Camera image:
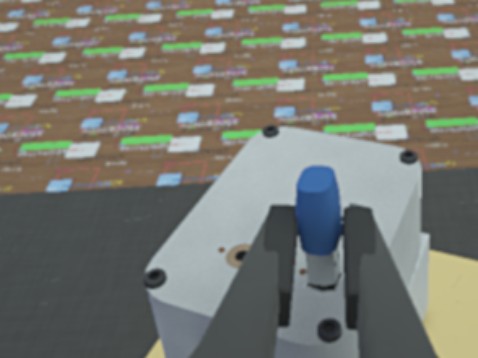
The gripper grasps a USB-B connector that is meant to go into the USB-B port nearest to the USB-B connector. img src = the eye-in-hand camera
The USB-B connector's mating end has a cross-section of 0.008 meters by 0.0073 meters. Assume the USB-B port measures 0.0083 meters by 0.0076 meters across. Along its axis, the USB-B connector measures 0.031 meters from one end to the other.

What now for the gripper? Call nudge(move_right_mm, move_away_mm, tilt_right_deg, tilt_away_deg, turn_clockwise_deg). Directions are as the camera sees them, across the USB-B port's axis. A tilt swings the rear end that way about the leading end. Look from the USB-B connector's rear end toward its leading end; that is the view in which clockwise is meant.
nudge(-0.1, -0.1, 1, -4, 8)
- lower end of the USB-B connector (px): (325, 275)
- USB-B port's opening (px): (325, 278)
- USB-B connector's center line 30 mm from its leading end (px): (316, 182)
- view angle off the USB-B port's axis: 43°
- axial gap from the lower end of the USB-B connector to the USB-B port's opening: 1.0 mm
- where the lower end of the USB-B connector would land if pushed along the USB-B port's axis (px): (325, 277)
